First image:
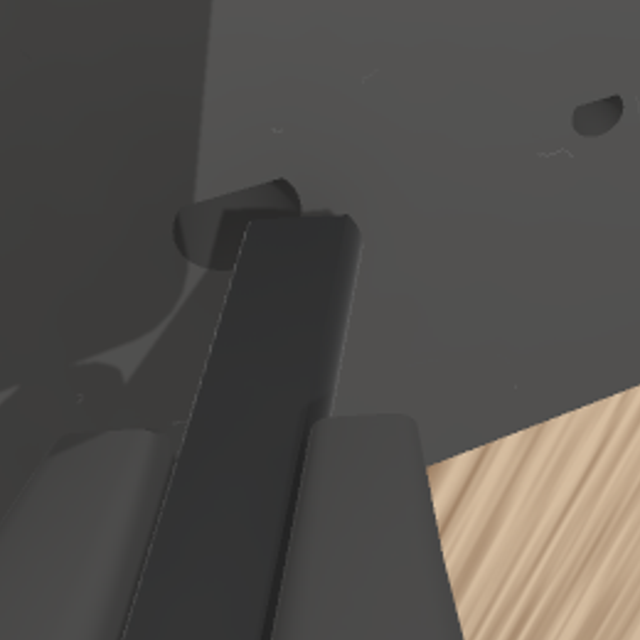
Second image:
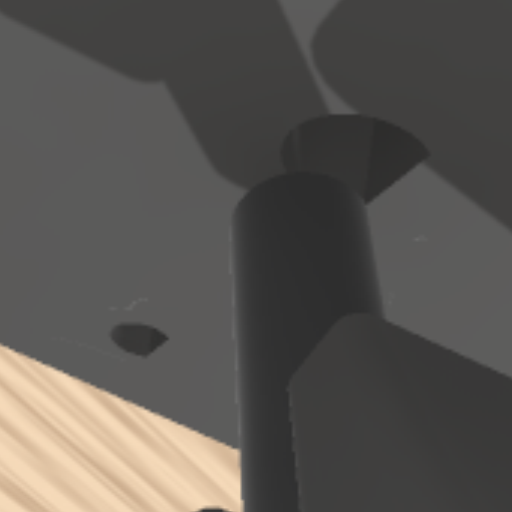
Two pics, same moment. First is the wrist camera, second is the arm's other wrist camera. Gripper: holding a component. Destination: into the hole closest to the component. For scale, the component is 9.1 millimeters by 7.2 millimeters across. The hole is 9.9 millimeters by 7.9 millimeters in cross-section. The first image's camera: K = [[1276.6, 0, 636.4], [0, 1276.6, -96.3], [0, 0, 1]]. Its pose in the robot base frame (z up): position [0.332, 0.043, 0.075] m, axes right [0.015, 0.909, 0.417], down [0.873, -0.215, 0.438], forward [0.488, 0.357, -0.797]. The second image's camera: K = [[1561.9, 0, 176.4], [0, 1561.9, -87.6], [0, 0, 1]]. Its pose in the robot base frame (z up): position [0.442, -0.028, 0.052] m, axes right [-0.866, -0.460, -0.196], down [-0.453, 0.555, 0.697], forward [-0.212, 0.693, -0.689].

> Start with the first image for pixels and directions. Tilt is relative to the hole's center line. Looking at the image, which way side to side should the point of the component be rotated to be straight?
Left
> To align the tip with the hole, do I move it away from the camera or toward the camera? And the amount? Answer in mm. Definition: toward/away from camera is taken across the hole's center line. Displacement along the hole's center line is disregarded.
toward, 1.3 mm
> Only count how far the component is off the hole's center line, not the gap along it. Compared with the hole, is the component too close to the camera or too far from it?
Too far
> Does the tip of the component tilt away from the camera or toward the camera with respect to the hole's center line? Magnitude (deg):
away, 2.5°
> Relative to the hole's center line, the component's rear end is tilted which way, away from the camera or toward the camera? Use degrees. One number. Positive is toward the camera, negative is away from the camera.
+2.5
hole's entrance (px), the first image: [238, 220]
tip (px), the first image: [305, 238]
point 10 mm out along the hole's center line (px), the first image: [261, 307]
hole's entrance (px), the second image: [356, 162]
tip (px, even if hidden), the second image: [299, 224]
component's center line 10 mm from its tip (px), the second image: [311, 333]
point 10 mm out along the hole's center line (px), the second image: [337, 298]
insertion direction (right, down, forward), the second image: [0.20, -0.70, 0.69]
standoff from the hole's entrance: 3.0 mm
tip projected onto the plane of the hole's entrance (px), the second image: [306, 186]
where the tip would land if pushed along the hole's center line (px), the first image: [297, 213]
